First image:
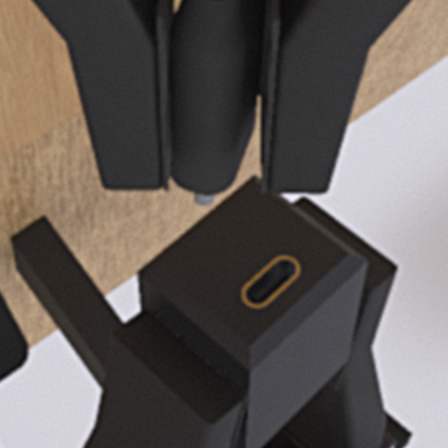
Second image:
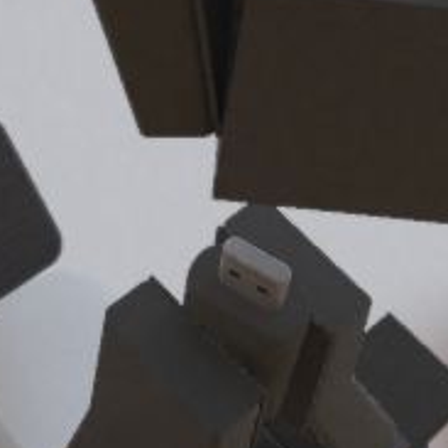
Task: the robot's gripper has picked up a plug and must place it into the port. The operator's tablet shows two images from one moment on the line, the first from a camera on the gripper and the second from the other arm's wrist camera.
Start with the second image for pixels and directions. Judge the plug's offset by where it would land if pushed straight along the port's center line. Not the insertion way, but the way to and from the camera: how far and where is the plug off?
7.9 mm too close to the camera
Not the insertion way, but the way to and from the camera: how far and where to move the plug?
7.9 mm farther from the camera
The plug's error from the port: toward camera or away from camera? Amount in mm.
Toward camera, 7.9 mm.
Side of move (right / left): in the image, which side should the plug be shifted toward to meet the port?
Right
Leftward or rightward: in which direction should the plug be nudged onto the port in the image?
Rightward
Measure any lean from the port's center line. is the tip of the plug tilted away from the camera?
no
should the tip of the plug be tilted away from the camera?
yes
